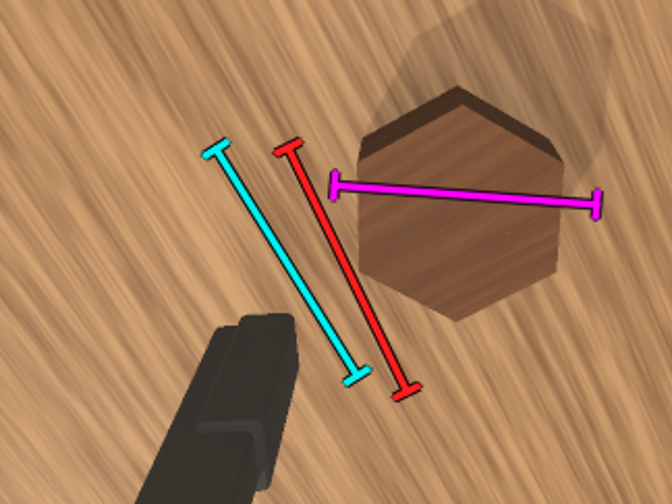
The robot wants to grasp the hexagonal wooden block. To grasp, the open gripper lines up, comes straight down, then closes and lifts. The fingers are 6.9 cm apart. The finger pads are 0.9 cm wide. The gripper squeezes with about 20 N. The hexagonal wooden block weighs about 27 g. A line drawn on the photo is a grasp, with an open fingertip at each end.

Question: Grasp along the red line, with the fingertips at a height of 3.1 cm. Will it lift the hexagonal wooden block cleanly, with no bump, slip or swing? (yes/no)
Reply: no
